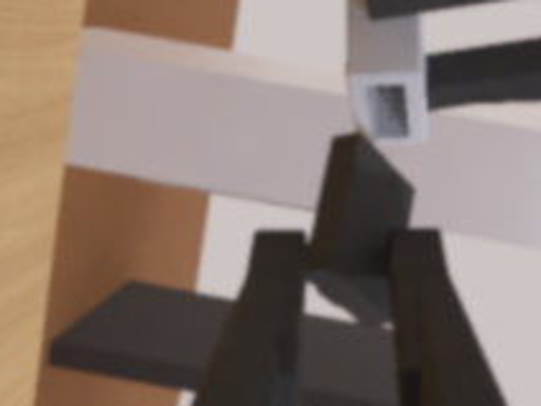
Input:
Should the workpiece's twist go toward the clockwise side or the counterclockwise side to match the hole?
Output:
clockwise

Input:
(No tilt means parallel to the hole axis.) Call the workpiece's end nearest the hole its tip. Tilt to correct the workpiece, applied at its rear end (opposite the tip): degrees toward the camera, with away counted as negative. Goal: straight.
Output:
-6°

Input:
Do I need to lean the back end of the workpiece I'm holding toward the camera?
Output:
No.

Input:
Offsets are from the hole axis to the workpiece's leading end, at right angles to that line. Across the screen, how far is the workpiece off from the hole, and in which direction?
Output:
2.1 mm to the left

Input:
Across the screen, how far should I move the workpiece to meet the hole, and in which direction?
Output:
2.1 mm to the right

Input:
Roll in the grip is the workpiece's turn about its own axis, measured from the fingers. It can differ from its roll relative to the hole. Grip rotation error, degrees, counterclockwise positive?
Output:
+31°

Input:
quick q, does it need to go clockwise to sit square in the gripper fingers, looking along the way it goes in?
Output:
yes

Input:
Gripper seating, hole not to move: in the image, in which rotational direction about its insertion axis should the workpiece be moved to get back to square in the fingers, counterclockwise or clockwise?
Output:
Clockwise

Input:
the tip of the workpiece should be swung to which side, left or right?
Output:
left
